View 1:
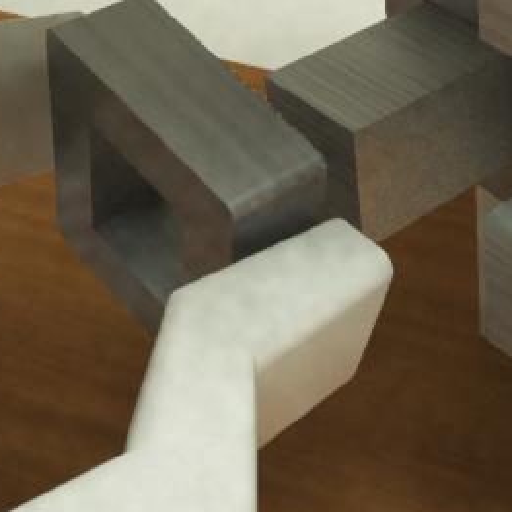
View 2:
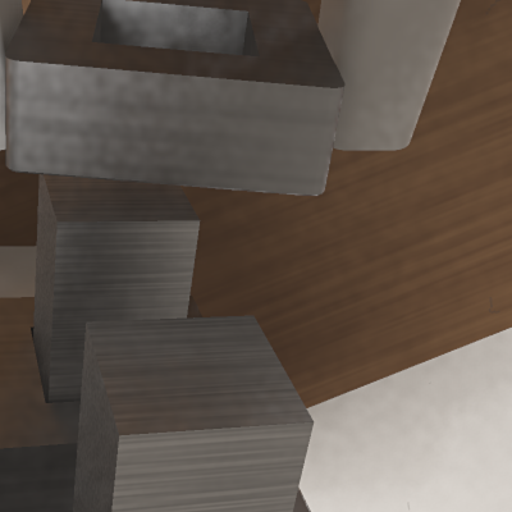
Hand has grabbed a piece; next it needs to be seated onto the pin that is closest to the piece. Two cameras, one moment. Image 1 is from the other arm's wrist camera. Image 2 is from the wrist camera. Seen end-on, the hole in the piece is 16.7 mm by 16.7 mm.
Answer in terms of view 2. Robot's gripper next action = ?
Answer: Twist the piece 13° anticlockwise, as seen from its tail end. Shift the piece 5 mm to the left and 2 mm nearer to the camera. Then push it straight on.
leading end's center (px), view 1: [226, 176]
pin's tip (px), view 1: [313, 162]
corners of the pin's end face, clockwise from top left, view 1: [263, 75], [353, 132], [363, 251], [277, 189]
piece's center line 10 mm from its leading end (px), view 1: [145, 217]
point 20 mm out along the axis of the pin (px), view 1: [153, 248]
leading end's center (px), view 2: [166, 125]
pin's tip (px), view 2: [116, 190]
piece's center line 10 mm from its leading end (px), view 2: [174, 37]
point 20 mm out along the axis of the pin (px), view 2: [131, 15]
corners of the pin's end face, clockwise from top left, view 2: [39, 162], [167, 162], [200, 220], [57, 222]
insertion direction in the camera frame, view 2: [-0.11, 0.85, 0.52]
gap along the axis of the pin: 8 mm
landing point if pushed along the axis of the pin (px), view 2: [159, 189]
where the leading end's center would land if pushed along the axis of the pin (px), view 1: [285, 145]

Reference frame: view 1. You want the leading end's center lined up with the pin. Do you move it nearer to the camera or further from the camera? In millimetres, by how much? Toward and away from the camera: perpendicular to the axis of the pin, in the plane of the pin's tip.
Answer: nearer, 4 mm
